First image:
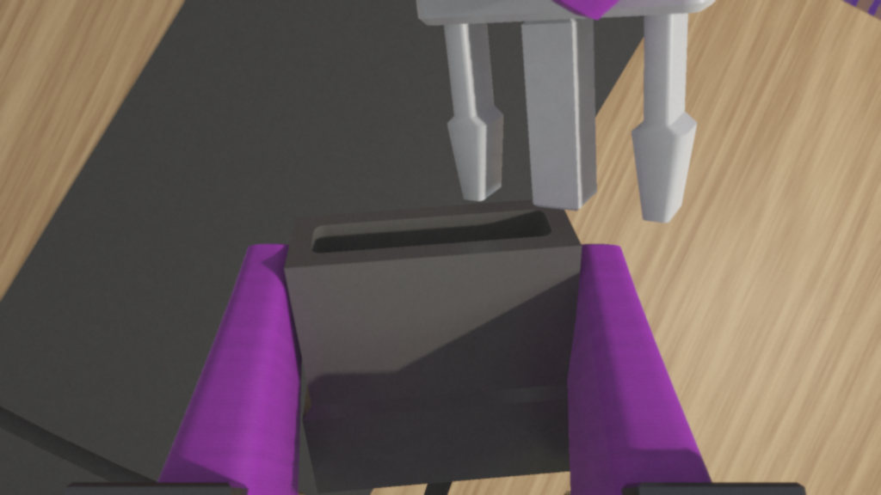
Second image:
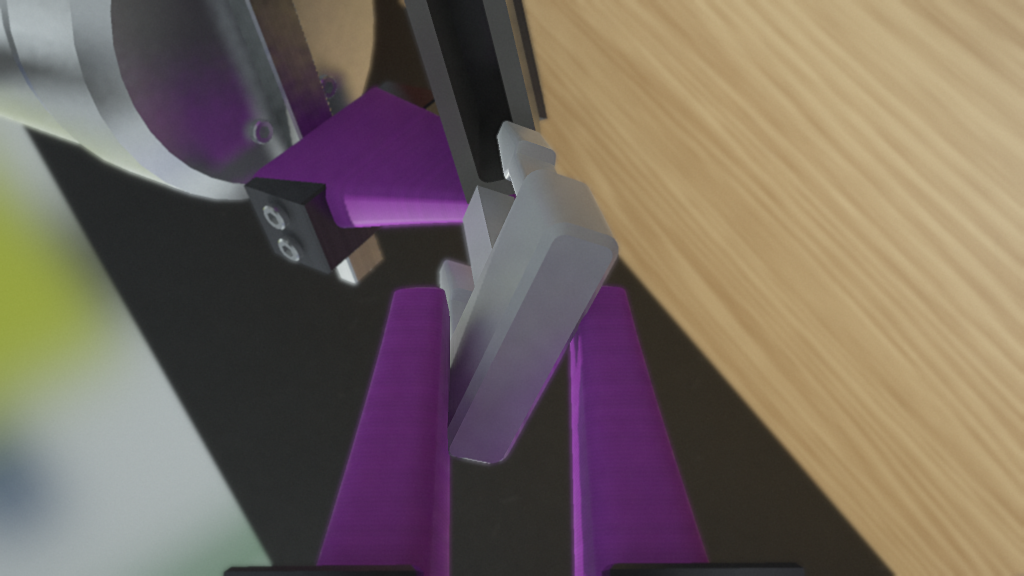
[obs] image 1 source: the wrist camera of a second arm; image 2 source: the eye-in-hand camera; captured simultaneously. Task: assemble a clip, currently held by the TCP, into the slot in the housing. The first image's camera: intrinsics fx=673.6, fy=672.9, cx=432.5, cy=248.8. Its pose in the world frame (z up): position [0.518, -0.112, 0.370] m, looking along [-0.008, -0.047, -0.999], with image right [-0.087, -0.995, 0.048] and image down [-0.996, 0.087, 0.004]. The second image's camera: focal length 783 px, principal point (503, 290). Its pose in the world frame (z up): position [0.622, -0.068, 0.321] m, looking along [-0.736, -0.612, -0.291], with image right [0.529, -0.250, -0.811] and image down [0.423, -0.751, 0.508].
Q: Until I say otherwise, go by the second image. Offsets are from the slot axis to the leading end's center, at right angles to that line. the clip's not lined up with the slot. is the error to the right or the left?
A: to the right

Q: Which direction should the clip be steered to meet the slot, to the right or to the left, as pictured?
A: It should be steered to the left.

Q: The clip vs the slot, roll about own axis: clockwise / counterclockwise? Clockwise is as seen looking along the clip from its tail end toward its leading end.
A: Clockwise

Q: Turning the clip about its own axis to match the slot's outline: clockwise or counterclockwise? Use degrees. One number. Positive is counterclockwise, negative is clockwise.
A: 37

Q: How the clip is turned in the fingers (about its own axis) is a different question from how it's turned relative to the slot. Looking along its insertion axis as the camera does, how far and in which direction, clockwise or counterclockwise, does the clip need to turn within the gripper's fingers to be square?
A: It needs to turn 23° counterclockwise in the fingers.

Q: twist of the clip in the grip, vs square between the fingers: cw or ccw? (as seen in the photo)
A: cw

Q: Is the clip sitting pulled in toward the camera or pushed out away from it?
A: Pushed out away from the camera, 18.5 mm.

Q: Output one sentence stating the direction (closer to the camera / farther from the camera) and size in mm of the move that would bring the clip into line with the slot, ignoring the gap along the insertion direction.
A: Move it 18.5 mm closer to the camera.

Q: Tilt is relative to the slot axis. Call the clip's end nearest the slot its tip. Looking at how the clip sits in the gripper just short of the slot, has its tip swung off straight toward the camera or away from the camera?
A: Its tip has swung 5° away from the camera.

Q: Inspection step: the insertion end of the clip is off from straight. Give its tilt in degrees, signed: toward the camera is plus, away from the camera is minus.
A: -5°

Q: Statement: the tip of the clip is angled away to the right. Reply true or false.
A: false

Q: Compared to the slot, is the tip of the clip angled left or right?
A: Left.
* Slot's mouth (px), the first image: (430, 230)
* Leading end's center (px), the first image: (565, 201)
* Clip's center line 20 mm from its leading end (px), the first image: (558, 49)
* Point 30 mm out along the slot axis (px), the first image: (417, 12)
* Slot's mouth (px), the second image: (477, 86)
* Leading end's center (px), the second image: (487, 207)
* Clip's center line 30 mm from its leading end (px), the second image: (513, 312)
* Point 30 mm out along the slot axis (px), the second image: (478, 191)
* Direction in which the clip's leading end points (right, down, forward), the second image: [-0.13, -0.55, 0.83]
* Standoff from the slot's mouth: 4.8 mm
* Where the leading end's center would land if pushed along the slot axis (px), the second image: (487, 191)
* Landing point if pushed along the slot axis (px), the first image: (563, 231)

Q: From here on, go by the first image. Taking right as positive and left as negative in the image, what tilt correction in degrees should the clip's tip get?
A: -5°

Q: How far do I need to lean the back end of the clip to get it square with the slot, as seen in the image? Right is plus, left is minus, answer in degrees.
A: 5°
